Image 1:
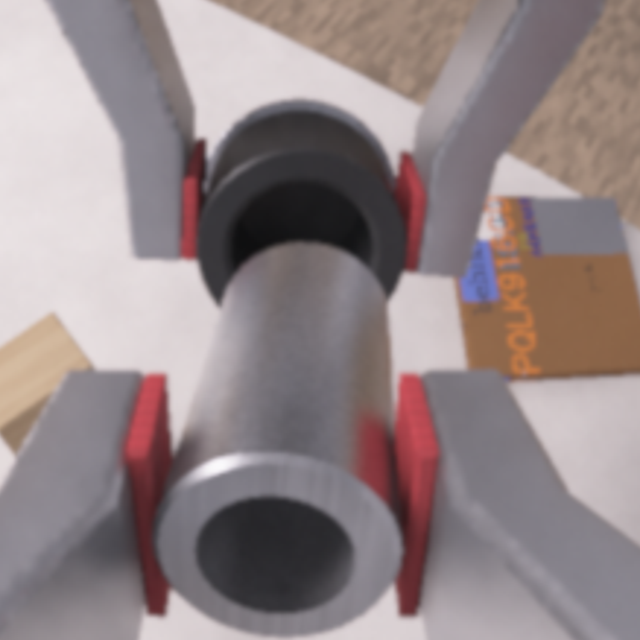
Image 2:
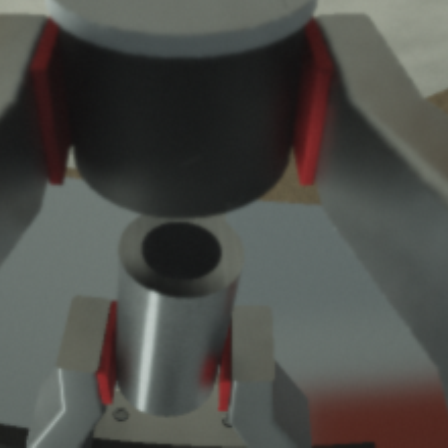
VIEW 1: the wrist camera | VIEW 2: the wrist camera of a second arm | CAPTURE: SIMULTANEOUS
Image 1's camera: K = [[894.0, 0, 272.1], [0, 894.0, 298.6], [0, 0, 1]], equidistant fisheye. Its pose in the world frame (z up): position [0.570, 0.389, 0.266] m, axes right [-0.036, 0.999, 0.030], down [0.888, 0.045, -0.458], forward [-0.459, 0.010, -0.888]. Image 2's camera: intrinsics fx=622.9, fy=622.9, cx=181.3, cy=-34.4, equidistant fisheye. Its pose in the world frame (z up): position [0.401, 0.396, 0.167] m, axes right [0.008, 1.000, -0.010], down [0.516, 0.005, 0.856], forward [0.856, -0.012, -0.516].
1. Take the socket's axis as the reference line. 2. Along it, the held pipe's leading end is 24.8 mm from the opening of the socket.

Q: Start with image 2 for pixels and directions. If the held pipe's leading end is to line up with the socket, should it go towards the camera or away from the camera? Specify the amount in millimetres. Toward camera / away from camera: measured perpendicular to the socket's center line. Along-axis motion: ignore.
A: 0.0 mm

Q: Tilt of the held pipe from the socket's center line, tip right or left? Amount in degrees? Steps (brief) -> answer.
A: Tip at (181, 249)
30 mm back along its center line: (170, 338)
If it were straight, that would be at (181, 339)
The difference has a component of 11.1 px left
At about 4.72 px/mm, that's 11.1 / 4.72 = 2.4 mm
Its back end leans asin(2.4 / 30) = 5° that way, so its tip points right
So: right, 5°

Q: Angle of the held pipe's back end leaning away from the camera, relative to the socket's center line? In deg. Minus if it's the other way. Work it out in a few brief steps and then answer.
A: Tip at (181, 249)
30 mm back along its center line: (170, 338)
If it were straight, that would be at (181, 339)
The difference has a component of 1.1 px away from the camera
At about 3.68 px/mm, that's 1.1 / 3.68 = 0.3 mm
Its back end leans asin(0.3 / 30) = 1° that way, so its tip points towards the camera
So: 1
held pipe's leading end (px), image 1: (305, 321)
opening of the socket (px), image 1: (301, 252)
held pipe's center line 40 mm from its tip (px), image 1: (281, 507)
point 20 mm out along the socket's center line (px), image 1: (304, 306)
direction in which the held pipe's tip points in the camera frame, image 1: [0.09, -0.43, 0.90]
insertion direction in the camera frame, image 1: [0.01, -0.43, 0.90]
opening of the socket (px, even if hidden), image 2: (181, 144)
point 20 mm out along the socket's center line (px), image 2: (181, 231)
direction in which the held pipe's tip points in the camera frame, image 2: [0.08, -0.92, -0.38]
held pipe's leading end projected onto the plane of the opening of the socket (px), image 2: (181, 145)
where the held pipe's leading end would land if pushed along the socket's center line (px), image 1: (301, 252)

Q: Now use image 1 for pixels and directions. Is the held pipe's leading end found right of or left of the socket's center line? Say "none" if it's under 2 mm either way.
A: none

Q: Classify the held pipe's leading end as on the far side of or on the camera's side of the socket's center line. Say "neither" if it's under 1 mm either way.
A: neither
